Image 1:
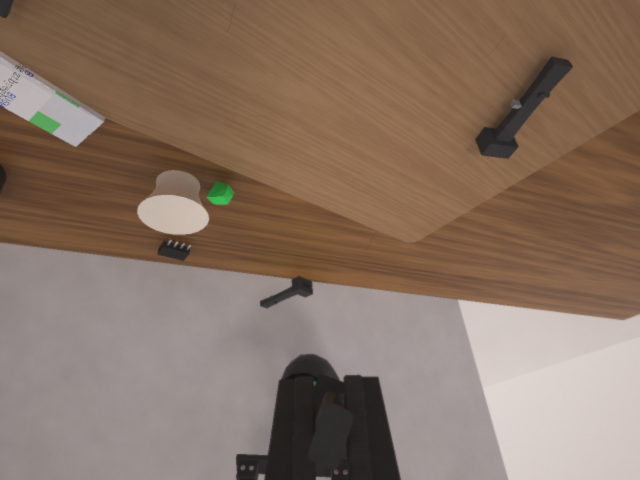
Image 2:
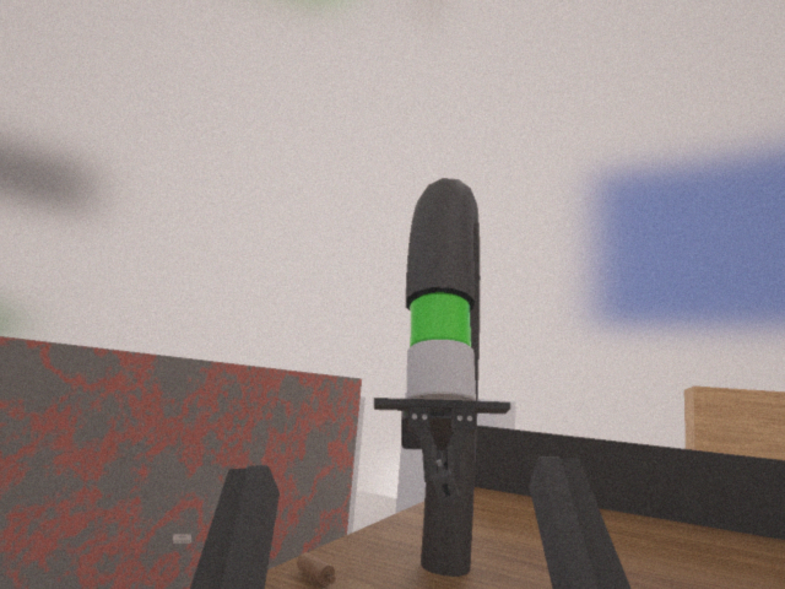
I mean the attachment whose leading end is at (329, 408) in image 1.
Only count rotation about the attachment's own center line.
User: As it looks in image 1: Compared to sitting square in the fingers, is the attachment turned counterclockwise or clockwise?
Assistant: clockwise

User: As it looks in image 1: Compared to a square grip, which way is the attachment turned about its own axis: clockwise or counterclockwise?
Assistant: clockwise

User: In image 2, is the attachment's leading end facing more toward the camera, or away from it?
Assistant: toward

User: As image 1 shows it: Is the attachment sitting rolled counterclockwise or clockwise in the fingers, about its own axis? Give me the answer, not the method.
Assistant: clockwise

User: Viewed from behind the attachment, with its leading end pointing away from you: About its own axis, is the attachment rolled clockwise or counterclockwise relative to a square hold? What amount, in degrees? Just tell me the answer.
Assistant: clockwise, 21.7°
